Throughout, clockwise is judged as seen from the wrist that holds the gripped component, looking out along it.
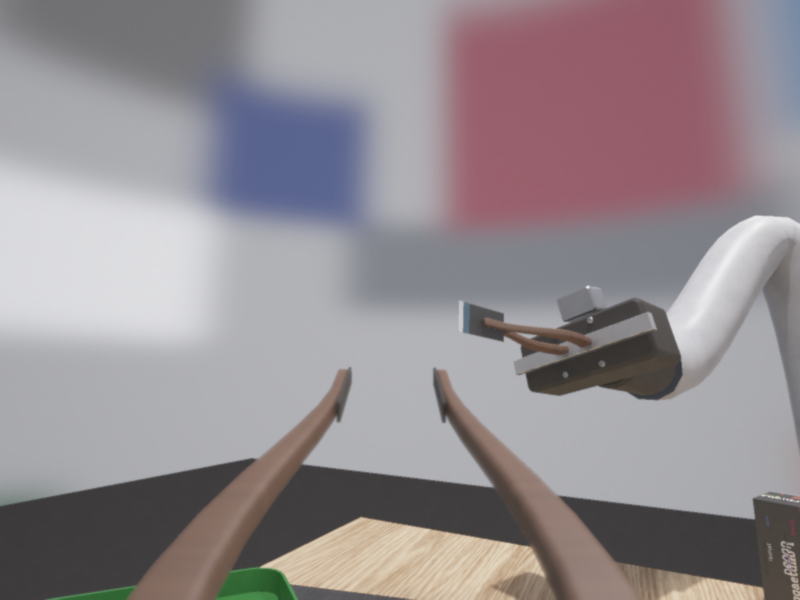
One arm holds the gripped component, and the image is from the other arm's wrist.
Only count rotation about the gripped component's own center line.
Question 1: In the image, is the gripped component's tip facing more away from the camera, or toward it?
toward
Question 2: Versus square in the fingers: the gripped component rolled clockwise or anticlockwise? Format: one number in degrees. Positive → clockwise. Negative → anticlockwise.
-12
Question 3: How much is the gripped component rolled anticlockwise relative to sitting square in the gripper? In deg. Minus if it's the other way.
12
